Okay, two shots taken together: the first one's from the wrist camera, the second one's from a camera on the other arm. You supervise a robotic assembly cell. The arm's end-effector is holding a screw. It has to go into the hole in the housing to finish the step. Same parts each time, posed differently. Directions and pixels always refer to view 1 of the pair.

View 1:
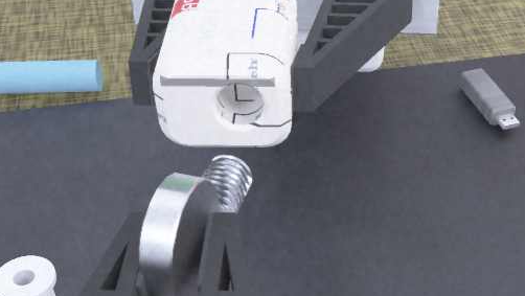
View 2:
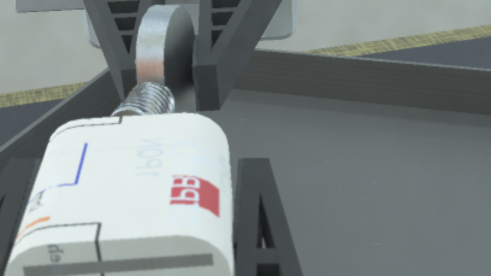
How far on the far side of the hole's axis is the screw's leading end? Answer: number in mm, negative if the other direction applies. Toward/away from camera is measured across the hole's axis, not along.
2.6

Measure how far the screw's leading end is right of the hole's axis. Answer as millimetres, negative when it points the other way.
0.4
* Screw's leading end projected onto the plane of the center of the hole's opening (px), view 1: (239, 117)

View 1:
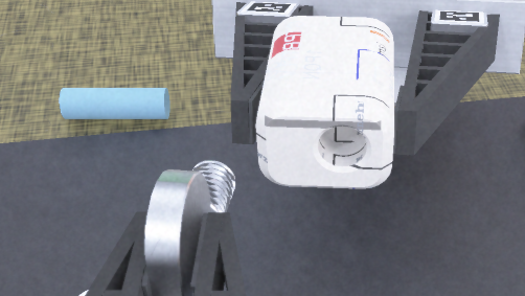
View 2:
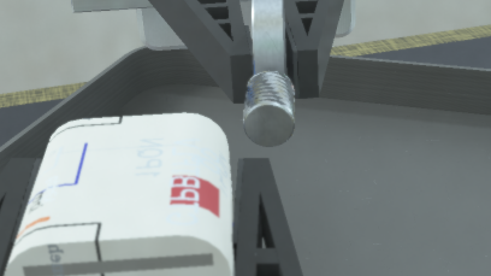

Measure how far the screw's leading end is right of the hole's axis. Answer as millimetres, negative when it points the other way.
-26.6
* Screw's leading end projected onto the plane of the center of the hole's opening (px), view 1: (222, 144)
